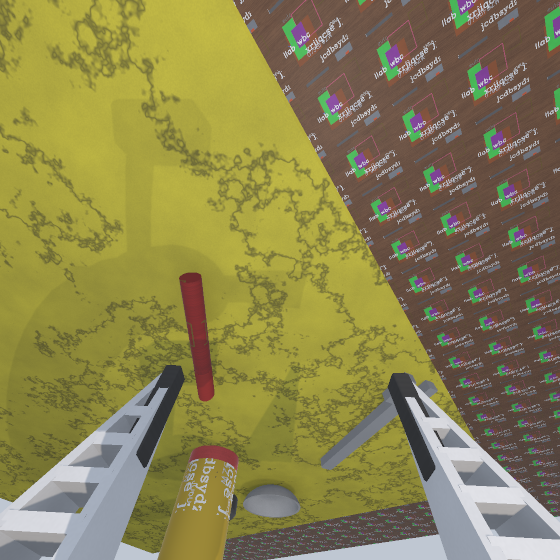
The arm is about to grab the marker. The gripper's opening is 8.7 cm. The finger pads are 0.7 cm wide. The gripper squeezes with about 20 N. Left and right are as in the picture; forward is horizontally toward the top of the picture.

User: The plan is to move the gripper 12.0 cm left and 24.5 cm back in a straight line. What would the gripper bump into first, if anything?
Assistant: Nothing
